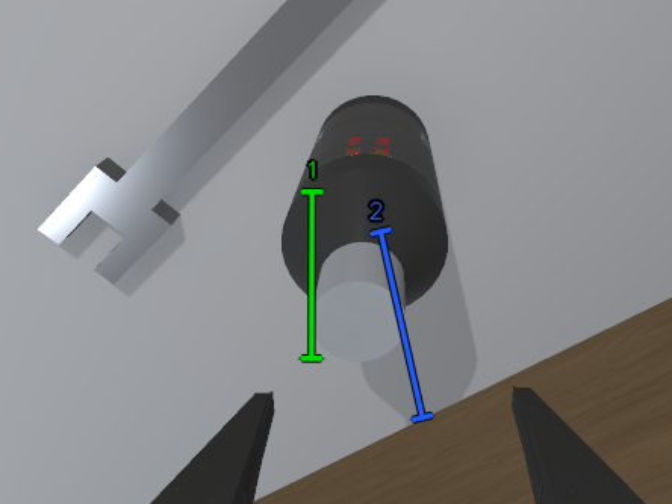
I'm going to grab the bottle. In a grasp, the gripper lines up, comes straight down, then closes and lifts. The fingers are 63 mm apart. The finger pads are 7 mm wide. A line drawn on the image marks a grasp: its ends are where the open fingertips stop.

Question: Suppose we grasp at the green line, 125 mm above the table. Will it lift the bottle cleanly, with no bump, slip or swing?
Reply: No
